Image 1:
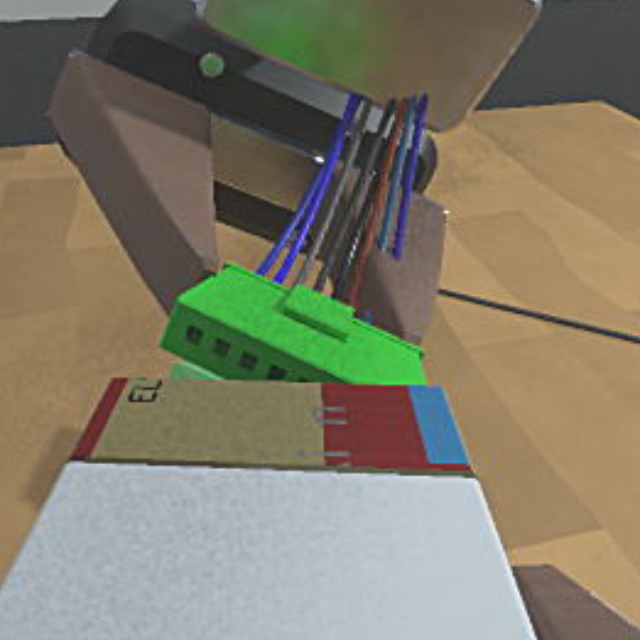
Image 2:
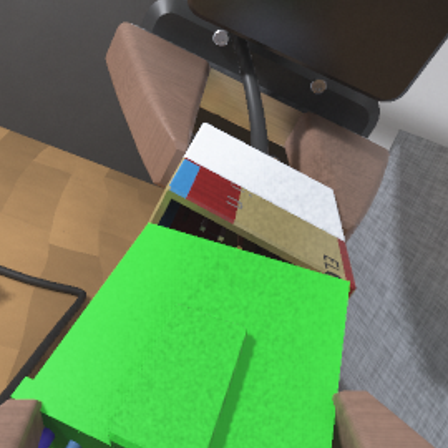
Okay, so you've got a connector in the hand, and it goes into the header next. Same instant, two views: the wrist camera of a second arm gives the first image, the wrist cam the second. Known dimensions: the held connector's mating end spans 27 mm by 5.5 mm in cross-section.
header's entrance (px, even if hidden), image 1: (274, 421)
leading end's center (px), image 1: (290, 381)
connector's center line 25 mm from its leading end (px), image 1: (313, 325)
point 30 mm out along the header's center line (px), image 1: (284, 288)
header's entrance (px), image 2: (247, 259)
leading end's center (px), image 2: (241, 263)
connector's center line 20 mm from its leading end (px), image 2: (180, 412)
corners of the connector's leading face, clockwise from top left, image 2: (149, 221), (350, 279), (343, 311), (150, 250)
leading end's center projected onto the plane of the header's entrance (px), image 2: (243, 246)
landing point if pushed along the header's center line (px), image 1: (289, 406)
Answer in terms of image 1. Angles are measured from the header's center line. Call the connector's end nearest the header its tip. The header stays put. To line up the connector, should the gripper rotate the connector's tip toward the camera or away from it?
Rotate the tip 13.8° away from the camera.
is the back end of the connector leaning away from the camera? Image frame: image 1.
yes
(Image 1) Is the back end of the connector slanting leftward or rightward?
It slants rightward.
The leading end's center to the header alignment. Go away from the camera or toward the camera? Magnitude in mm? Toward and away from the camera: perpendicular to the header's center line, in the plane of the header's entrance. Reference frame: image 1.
away, 1.7 mm
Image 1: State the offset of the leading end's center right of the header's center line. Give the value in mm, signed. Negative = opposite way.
1.3
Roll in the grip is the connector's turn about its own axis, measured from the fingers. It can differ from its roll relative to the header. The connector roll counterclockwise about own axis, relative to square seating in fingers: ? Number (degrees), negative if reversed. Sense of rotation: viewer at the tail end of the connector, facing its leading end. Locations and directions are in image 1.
-0.6
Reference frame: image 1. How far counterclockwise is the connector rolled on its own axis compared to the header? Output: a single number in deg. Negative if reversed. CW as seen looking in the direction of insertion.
21.9
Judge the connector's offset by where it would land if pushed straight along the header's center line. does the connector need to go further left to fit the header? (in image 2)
no
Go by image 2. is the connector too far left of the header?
yes
